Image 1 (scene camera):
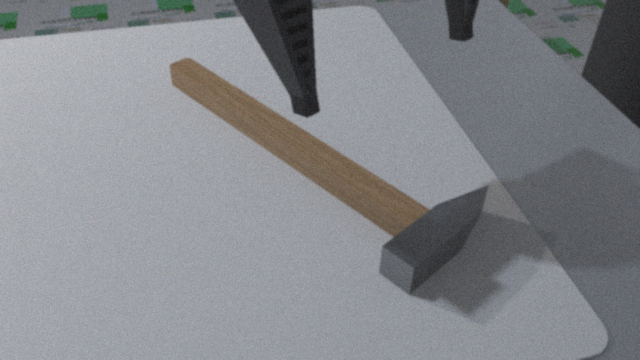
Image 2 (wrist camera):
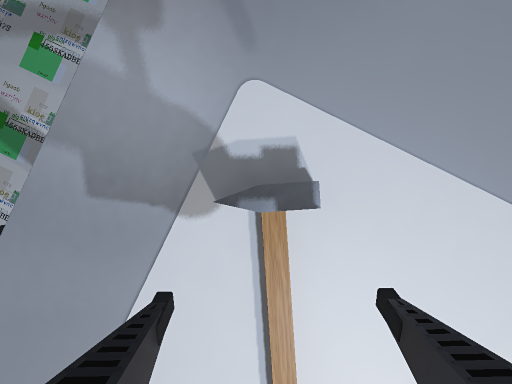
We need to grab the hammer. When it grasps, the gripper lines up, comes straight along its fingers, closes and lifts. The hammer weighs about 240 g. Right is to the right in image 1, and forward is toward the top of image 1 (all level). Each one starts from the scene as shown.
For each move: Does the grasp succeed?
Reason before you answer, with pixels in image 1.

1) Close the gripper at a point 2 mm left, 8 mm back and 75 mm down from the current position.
Open fingertips: [307, 236] and [434, 158]
Their height above the table: 12 mm
Way in: clear.
The fingers overlap it by 4 mm from their tips.
Width at the pads: 18 mm
Once gripped, the pads press on it head-on.
Weight: about 240 g
Center of mass: [406, 220]
The pads can hold that.
Answer: Yes

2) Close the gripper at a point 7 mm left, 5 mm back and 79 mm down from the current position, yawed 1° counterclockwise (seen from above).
Open fingertips: [299, 237] and [424, 157]
Their height above the table: 9 mm
Way in: clear.
The fingers overlap it by 8 mm from their tips.
Width at the pads: 18 mm
Once gripped, the pads press on it head-on.
Weight: about 240 g
Center of mass: [406, 220]
The pads can hold that.
Answer: Yes
